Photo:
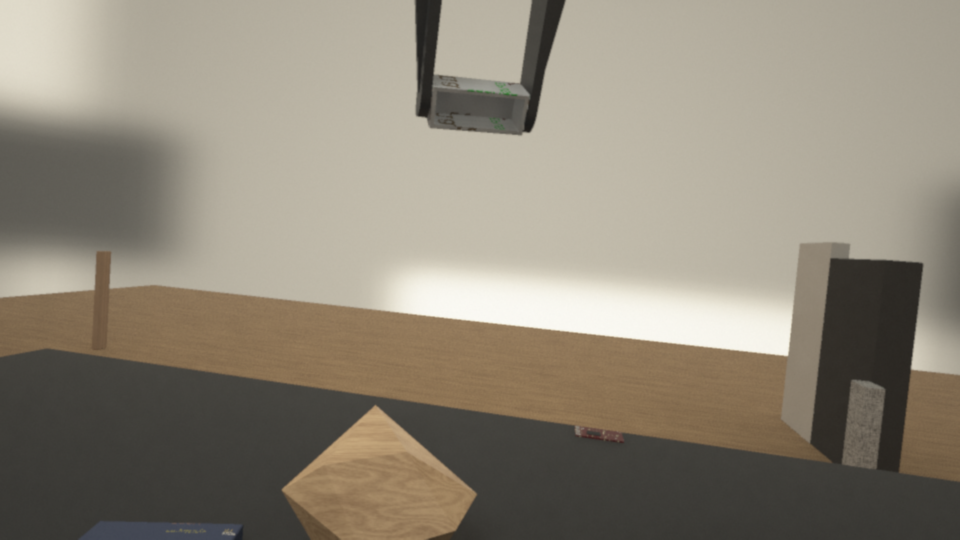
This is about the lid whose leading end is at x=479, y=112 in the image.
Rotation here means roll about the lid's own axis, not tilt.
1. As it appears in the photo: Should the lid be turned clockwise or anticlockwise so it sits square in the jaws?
clockwise
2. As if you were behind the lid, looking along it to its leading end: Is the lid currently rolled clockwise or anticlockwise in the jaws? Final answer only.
clockwise
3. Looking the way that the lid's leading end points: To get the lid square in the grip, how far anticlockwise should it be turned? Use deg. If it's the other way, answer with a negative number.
4
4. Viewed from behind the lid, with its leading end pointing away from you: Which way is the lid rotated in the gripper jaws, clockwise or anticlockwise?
clockwise
